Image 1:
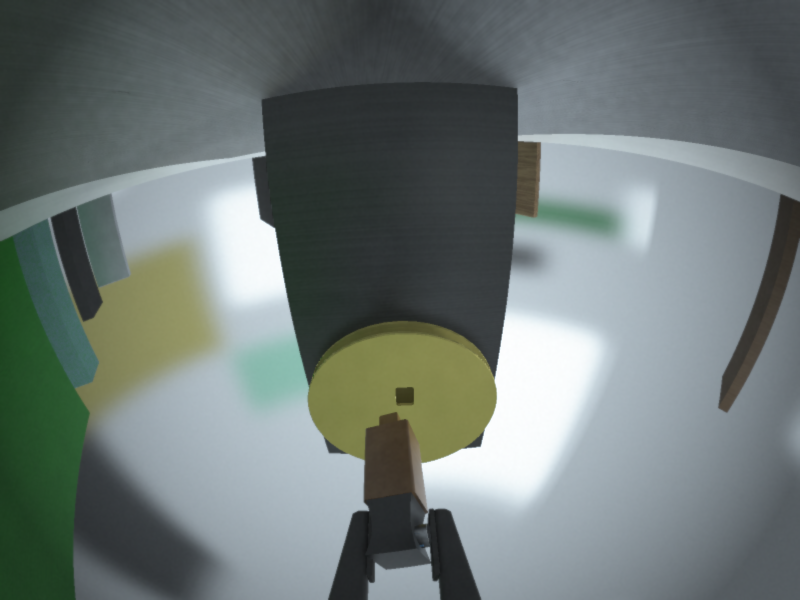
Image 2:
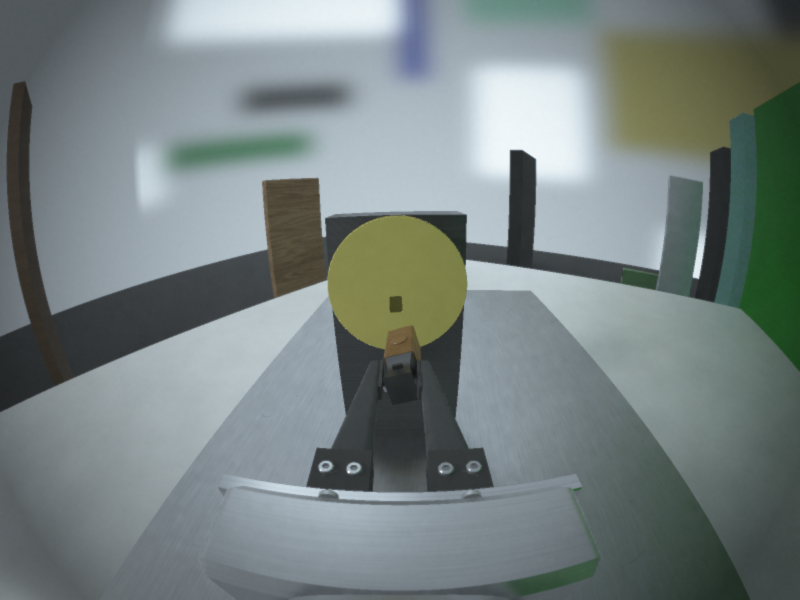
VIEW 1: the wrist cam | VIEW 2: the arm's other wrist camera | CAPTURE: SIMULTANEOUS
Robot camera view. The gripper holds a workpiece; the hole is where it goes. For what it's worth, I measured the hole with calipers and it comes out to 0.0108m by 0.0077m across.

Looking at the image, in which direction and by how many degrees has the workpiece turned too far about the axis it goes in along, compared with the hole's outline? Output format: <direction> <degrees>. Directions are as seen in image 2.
counterclockwise 15
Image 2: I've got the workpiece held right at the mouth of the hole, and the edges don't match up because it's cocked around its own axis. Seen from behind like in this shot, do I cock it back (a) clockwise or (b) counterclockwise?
a
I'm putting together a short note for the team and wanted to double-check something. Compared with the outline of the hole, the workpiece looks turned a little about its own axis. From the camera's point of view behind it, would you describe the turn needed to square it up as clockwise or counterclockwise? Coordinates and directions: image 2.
Clockwise
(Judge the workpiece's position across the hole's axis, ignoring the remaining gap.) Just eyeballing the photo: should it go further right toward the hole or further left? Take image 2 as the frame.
It should go further left.
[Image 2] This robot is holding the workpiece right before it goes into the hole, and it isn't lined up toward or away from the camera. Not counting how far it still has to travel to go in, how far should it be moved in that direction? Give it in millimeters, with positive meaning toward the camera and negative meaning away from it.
+9.2 mm
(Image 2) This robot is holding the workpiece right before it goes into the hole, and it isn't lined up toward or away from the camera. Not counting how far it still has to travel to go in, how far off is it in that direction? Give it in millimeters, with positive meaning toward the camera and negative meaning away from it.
-9.2 mm
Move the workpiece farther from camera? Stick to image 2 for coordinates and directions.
No
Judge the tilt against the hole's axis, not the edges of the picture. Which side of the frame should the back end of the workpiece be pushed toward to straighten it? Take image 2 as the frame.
Right
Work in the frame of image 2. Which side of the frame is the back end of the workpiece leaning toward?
Left
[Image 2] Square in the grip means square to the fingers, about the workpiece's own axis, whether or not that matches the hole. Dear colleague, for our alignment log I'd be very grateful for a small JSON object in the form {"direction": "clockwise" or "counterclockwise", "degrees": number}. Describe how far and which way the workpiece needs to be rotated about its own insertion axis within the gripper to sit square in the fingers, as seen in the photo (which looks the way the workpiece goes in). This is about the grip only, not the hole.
{"direction": "clockwise", "degrees": 17}
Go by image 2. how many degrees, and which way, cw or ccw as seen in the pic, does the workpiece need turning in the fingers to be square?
17° cw
